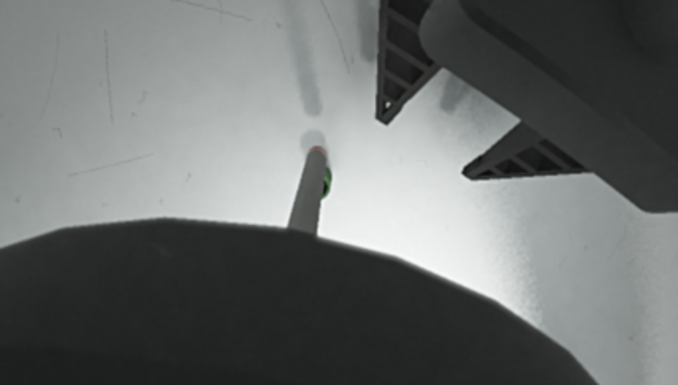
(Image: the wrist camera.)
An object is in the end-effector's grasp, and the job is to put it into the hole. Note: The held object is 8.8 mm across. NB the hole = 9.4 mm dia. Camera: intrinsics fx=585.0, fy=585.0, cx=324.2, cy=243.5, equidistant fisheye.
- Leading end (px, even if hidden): (317, 155)
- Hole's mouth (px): (317, 187)
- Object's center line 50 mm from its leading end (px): (311, 182)
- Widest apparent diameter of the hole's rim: 21 px
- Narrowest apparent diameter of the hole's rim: 21 px
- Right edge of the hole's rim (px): (327, 187)
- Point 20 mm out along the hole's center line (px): (314, 195)
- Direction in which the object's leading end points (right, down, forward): [0.03, -0.34, 0.94]
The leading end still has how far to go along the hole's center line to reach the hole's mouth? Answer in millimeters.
Can't tell exactly when looking along the axis: roughly 0 to 13 mm. A side view would help.
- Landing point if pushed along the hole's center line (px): (317, 154)
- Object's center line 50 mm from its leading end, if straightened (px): (309, 171)
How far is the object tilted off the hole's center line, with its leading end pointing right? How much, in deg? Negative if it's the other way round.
-1
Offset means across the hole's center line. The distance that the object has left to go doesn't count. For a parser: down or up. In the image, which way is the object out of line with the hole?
up
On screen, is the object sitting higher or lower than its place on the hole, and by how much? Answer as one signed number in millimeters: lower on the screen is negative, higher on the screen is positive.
+14.6 mm
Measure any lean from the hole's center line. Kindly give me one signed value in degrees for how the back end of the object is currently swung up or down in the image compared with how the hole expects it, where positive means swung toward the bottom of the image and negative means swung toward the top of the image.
+5°
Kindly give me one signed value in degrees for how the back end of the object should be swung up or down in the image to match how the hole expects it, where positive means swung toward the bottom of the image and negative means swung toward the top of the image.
-5°
